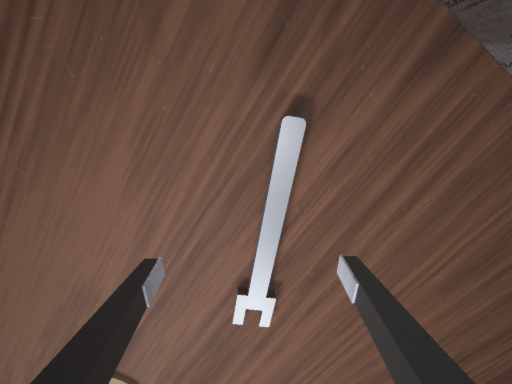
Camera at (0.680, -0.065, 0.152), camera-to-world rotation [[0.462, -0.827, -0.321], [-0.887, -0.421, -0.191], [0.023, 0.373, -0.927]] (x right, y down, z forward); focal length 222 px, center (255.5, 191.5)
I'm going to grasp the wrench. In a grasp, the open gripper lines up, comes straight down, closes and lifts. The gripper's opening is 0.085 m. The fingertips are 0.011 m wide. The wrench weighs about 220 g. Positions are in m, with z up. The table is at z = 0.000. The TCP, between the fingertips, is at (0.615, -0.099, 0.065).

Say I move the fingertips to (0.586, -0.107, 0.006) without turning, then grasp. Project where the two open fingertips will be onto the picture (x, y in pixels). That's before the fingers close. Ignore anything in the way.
(189, 245) and (298, 243)

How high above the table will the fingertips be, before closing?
0.006 m

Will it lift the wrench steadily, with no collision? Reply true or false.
true

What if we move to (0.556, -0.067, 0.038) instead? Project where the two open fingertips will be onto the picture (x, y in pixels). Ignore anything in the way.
(101, 285) and (232, 283)

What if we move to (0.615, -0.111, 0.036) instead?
(198, 241) and (337, 239)

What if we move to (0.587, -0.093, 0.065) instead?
(134, 300) and (298, 297)

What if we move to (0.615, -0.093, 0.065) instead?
(152, 261) and (328, 259)

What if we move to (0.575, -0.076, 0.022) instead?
(135, 253) and (256, 252)

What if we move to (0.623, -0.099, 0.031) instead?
(187, 219) and (325, 217)

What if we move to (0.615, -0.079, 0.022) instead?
(157, 209) and (289, 208)

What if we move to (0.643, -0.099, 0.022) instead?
(202, 187) and (339, 186)
